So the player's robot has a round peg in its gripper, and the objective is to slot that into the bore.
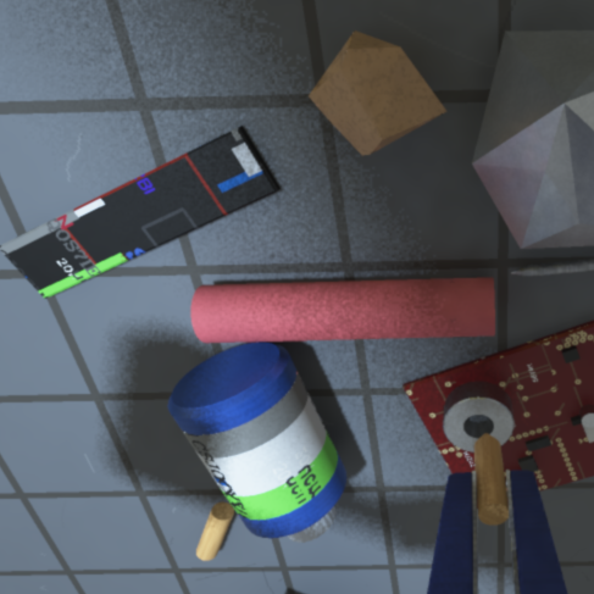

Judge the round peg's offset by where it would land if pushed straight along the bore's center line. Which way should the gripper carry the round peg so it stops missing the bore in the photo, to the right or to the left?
It should carry it to the left.
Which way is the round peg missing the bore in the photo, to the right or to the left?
It's missing it to the right.
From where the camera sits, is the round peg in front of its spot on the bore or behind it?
in front
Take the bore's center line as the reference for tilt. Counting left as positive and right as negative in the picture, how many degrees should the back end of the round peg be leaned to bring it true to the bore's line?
2°
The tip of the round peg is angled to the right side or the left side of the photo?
It is angled to the left side.
